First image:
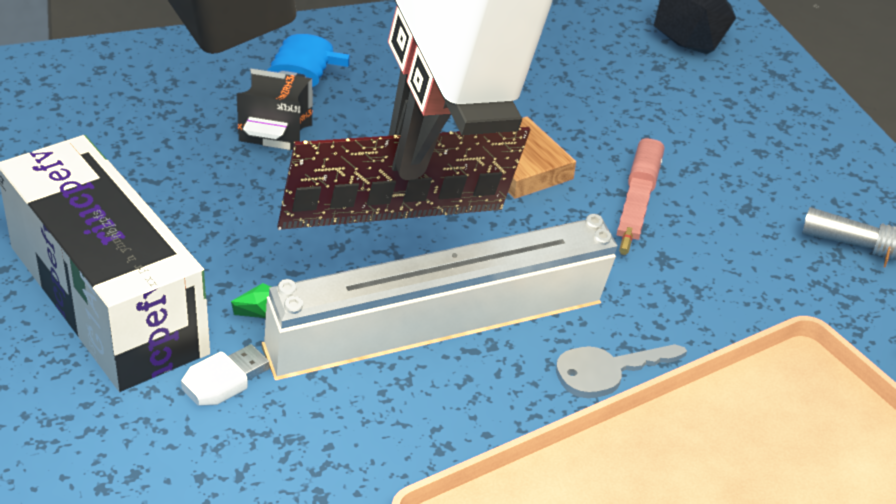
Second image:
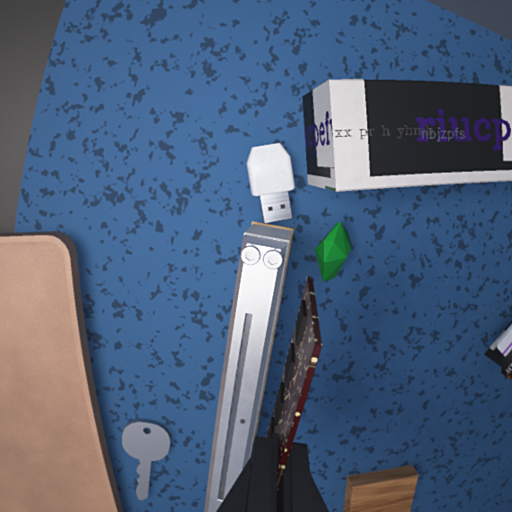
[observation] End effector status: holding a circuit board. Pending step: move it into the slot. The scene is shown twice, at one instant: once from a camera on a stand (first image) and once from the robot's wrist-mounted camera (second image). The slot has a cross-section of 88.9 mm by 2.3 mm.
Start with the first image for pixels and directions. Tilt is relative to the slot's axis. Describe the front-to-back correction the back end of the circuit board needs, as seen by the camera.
Leaning toward the camera

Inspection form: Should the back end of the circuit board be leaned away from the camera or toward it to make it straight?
The back end should be leaned 6° toward the camera.

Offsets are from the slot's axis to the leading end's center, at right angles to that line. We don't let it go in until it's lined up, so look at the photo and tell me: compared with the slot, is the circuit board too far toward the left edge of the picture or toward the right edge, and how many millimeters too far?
Toward the left edge, 27.4 mm

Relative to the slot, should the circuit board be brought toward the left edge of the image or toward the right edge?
It should be brought toward the right edge.

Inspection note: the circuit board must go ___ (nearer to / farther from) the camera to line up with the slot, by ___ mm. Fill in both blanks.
Nearer to, 2.4 mm

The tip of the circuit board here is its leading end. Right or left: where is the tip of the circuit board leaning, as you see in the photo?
left

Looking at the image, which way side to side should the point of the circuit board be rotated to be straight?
Right

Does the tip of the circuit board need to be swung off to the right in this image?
Yes.

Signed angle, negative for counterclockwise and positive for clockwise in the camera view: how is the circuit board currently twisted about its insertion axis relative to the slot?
2°
